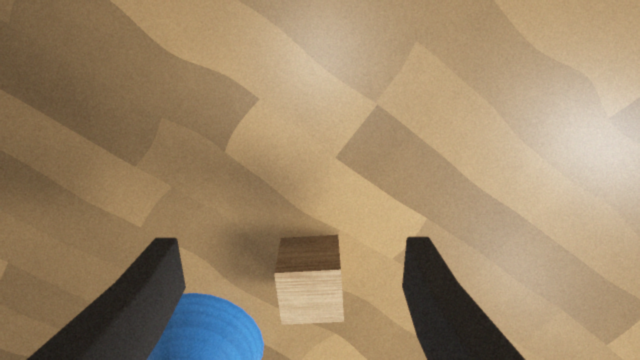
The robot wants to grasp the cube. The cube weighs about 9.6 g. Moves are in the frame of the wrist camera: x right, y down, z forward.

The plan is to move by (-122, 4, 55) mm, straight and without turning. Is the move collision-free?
No

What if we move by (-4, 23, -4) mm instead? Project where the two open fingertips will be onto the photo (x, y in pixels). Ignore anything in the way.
(163, 337) and (393, 337)

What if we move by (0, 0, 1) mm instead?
(182, 263) and (402, 262)

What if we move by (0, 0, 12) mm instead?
(194, 256) and (396, 256)

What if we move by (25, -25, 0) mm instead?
(258, 187) and (480, 186)
